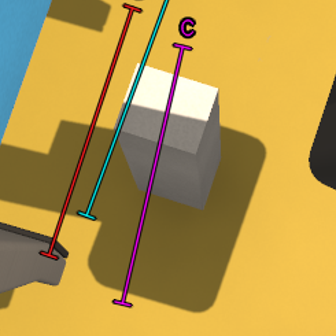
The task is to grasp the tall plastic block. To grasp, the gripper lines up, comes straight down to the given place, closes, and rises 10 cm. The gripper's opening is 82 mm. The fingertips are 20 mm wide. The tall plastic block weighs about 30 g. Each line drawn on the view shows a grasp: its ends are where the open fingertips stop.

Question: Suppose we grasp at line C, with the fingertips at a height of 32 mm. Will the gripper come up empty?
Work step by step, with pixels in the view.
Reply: Open fingertips: (122, 303) and (182, 46)
Way in: clear.
The fingers overlap it by 45 mm from their tips.
Width at the pads: 20 mm
Once gripped, the pads press on it head-on.
Weight: about 30 g
Center of mass: (173, 144), 6 mm horizontally from the middle of where it's gripped
The pads can hold that.
Answer: No.
